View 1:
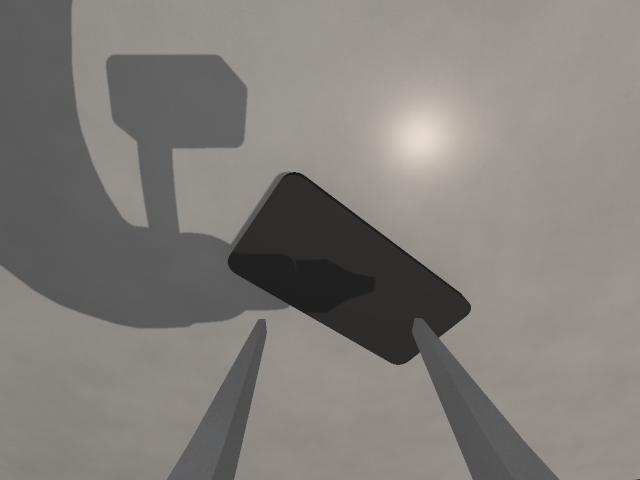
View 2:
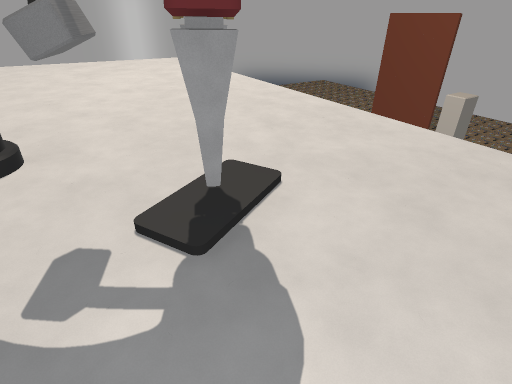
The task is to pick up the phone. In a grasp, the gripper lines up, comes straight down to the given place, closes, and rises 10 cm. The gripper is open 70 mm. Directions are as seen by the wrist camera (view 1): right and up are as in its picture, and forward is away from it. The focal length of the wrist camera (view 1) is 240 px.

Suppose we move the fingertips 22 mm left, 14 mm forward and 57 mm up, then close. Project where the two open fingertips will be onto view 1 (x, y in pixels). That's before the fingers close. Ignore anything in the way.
(230, 208) and (361, 207)

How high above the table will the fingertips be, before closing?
6 mm

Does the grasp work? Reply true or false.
false

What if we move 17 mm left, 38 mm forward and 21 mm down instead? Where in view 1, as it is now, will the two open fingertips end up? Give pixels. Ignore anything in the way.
(253, 337) and (363, 336)

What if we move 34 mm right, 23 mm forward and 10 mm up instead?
(334, 294) and (457, 293)

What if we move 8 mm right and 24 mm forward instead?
(289, 310) and (411, 309)

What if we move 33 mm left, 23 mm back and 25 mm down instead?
(163, 413) and (349, 411)

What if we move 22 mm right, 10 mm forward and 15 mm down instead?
(313, 347) and (448, 346)

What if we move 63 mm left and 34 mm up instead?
(132, 253) and (280, 253)
